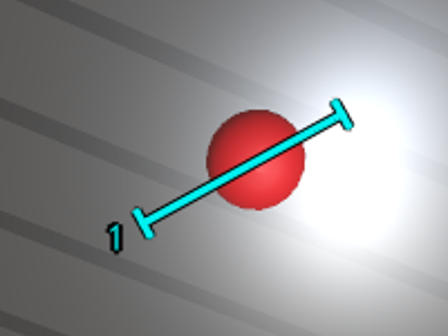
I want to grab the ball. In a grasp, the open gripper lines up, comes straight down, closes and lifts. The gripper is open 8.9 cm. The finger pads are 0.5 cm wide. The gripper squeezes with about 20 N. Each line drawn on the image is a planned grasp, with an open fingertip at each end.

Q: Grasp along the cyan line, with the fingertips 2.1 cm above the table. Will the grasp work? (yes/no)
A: yes
